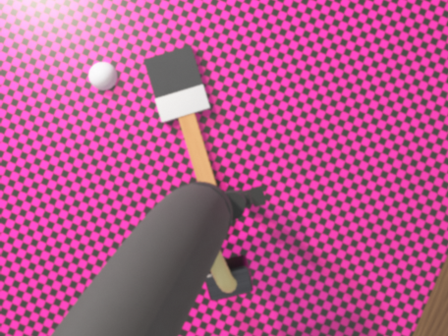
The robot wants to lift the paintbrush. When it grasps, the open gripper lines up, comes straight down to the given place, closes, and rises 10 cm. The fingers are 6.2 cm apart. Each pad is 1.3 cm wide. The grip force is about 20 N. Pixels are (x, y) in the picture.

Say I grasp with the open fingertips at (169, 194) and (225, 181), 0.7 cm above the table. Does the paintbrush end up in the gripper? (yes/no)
yes
